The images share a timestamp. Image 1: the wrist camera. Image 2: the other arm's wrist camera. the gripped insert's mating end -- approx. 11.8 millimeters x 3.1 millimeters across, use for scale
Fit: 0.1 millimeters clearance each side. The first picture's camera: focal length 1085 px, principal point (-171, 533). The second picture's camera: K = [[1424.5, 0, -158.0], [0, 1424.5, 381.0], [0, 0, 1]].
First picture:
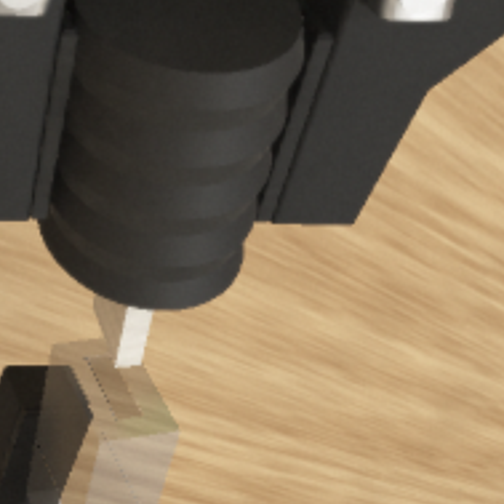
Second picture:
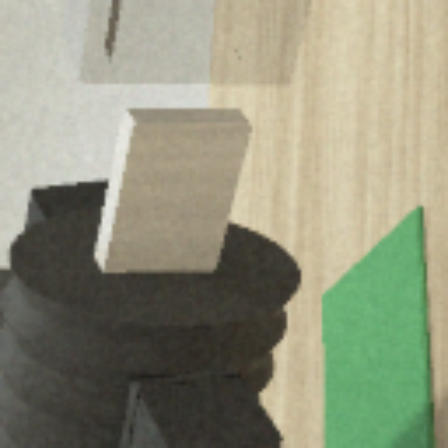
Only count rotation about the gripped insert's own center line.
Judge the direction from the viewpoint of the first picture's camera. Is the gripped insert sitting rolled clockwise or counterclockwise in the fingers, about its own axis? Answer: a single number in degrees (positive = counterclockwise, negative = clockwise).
+4
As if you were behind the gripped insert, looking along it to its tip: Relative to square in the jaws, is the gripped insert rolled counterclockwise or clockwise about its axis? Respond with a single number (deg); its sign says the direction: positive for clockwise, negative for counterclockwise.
-4
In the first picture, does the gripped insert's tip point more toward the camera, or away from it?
Away
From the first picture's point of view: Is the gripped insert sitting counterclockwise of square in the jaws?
Yes
